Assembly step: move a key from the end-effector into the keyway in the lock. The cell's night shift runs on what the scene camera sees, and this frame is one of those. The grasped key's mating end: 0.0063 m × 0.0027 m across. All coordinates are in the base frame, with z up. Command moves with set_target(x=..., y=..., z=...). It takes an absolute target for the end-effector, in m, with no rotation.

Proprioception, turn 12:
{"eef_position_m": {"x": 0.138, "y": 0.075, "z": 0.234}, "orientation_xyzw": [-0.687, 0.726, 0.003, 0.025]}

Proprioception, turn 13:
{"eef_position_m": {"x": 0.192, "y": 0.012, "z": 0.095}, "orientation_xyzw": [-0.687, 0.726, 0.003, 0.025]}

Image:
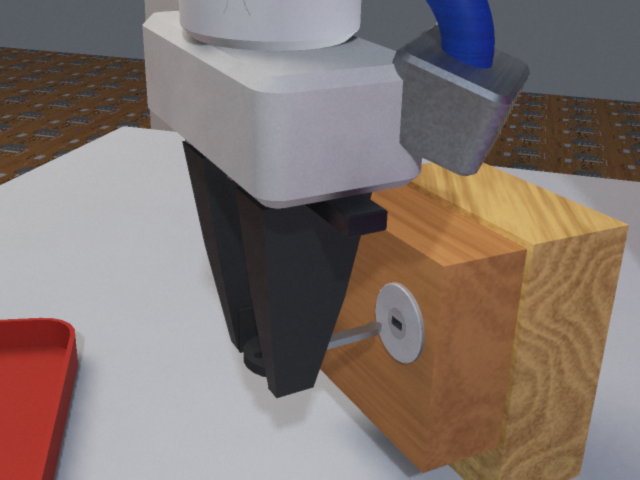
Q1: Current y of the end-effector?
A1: 0.012 m
